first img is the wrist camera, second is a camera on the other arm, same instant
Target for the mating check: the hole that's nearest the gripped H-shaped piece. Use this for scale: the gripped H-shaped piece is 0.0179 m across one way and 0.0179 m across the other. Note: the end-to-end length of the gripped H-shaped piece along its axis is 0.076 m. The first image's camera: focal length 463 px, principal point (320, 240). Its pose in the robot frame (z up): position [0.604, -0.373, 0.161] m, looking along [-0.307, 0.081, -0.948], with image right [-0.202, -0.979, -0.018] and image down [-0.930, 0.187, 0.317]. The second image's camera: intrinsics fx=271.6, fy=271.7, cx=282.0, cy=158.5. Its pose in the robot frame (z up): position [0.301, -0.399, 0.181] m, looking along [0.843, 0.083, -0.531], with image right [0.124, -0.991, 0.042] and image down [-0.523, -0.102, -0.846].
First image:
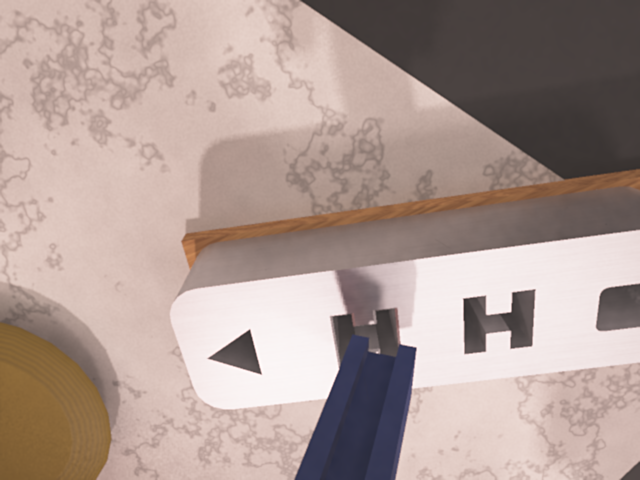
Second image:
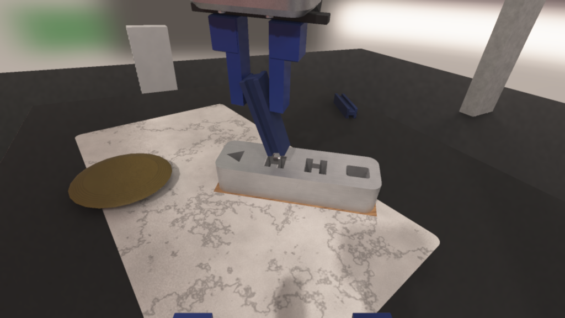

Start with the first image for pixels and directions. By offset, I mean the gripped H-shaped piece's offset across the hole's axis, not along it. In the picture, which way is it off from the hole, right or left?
right
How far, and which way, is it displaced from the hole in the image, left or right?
3.5 mm right
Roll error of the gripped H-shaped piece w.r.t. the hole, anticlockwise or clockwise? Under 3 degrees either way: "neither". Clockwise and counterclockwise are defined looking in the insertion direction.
clockwise
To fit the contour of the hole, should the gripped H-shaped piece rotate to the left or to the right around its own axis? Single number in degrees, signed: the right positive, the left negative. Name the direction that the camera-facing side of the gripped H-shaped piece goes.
-9
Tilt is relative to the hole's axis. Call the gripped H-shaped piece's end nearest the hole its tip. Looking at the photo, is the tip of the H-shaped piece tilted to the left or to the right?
To the right.
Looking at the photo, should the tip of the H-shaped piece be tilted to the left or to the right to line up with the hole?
To the left.
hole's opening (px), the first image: (366, 339)
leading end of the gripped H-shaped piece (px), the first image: (383, 363)
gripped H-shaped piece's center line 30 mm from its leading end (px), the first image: (358, 449)
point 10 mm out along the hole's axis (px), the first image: (370, 360)
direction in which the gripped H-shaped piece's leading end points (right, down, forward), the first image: [0.31, -0.44, 0.85]
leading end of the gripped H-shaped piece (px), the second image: (279, 151)
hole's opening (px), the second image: (275, 160)
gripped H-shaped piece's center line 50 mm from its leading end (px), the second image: (262, 104)
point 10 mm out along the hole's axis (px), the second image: (275, 152)
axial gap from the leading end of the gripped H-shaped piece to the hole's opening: 12.3 mm
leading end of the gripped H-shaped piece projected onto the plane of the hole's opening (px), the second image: (279, 160)
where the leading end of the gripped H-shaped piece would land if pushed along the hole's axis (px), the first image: (378, 336)
